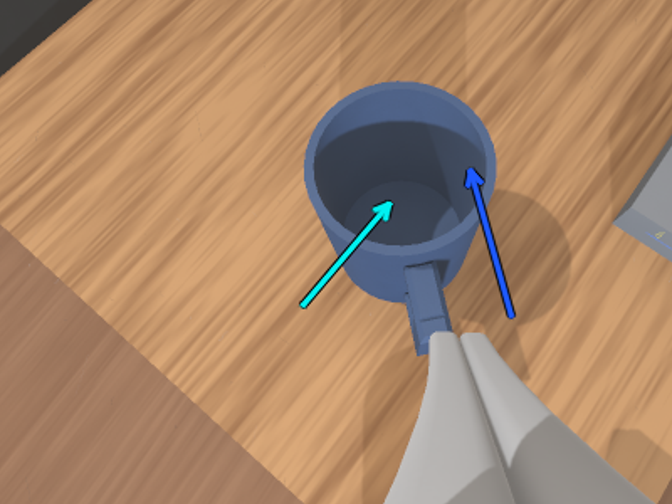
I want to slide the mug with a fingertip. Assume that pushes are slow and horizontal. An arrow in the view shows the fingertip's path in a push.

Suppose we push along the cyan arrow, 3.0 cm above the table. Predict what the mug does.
It slides, and turns clockwise by about 35° (seen from above).
